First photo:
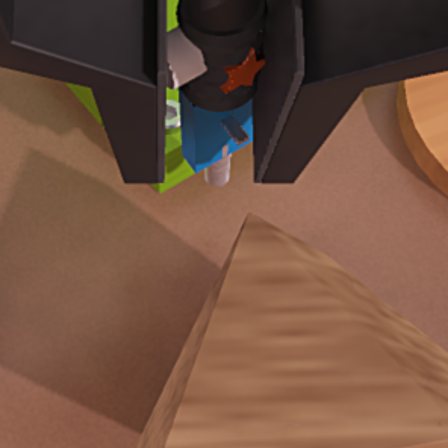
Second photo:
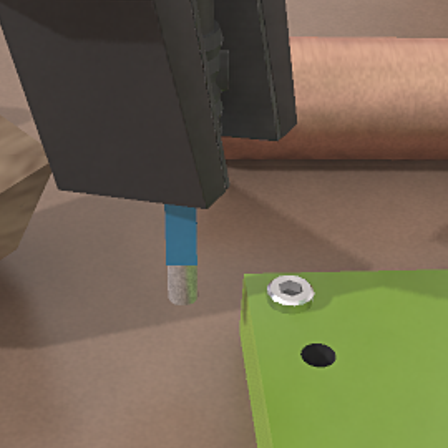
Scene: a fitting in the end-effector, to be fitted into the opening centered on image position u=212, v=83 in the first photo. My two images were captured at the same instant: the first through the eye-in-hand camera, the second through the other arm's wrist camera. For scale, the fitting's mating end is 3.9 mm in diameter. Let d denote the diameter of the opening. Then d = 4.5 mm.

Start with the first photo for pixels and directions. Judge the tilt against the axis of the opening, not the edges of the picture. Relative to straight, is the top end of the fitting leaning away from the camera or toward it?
It leans 6 degrees toward the camera.
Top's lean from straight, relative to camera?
6° toward the camera.
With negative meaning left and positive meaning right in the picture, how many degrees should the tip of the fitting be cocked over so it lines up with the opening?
-3°
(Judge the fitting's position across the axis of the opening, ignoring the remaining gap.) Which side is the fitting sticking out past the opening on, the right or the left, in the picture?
right
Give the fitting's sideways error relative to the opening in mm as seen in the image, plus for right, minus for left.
+2.7 mm
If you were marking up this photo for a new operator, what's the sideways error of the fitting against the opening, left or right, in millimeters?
Right, 2.7 mm
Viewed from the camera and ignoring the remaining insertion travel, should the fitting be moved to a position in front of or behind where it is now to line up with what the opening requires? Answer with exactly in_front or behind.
behind
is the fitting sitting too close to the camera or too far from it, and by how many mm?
too close to the camera, 19.6 mm
